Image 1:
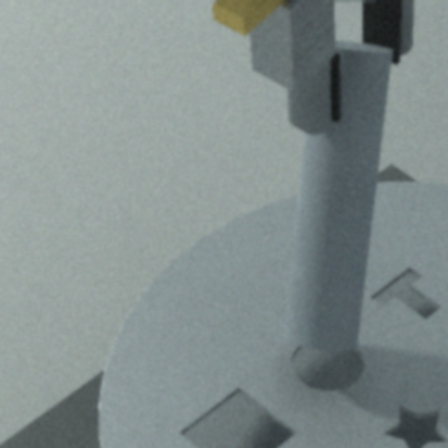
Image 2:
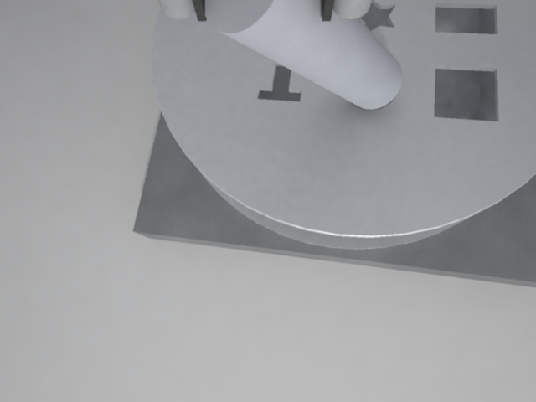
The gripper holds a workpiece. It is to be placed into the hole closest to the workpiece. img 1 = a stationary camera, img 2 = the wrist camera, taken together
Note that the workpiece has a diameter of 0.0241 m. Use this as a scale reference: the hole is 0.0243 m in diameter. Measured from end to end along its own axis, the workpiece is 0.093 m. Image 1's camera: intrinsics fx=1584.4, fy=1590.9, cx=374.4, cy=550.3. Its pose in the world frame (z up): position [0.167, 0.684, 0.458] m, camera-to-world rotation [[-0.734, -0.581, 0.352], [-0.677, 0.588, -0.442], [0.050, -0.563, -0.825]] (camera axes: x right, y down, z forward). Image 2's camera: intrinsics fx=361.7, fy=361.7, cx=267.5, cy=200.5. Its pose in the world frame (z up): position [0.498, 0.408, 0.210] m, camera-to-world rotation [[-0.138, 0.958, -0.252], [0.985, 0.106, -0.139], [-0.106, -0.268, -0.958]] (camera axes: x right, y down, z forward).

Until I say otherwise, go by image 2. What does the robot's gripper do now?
Tilt the workpiece's tail end 22.4° right and 24.3° away from the camera, pivoting on its tip. Shift the workpiece 0.9 mm left and 3.0 mm away from the camera. Then slide it straight in.

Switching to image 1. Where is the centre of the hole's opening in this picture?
[328, 362]

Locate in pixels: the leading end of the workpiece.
[321, 340]

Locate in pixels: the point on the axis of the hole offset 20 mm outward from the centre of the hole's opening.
[329, 321]

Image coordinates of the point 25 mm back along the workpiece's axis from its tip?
[329, 264]

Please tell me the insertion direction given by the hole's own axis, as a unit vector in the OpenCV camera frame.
[-0.05, 0.56, 0.83]

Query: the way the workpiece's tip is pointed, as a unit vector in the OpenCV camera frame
[-0.12, 0.91, 0.39]

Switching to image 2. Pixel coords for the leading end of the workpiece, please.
[374, 81]

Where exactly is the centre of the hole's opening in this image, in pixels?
[370, 86]

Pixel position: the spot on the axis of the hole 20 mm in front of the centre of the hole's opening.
[378, 58]

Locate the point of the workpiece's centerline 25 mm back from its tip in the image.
[352, 64]

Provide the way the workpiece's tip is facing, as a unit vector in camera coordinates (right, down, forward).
[0.57, -0.02, 0.82]

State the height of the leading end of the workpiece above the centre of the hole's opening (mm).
8.9

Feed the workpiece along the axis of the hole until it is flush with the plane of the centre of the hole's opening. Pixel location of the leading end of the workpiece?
[370, 92]

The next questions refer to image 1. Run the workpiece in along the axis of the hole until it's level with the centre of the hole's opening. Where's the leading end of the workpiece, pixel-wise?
[320, 358]
